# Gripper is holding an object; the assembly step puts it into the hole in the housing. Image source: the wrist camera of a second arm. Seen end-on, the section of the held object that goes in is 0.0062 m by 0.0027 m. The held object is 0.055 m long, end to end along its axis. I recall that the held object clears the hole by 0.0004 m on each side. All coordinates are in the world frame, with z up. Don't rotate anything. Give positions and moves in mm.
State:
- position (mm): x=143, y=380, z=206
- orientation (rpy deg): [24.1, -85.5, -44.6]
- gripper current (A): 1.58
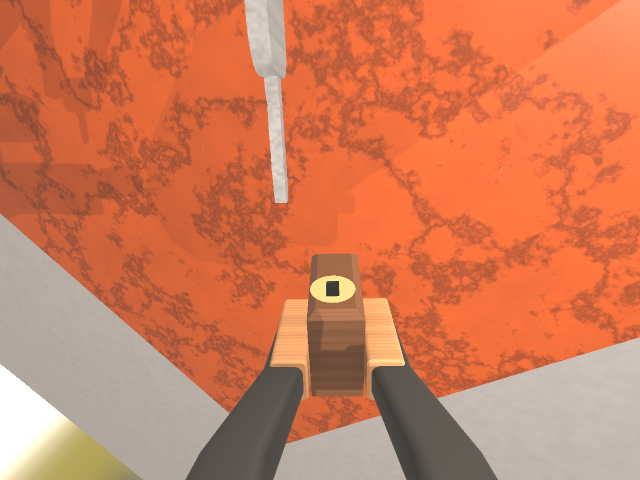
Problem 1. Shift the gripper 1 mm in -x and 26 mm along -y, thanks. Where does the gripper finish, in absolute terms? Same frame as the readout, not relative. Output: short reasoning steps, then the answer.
Now at x=143, y=380, z=206
Move by x=-1, y=-26, z=0
x: 143 - 1 = 142
y: 380 - 26 = 354
z: 206 + 0 = 206
Final answer: x=142, y=354, z=206

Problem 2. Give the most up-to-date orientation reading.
[24.1, -85.5, -44.6]
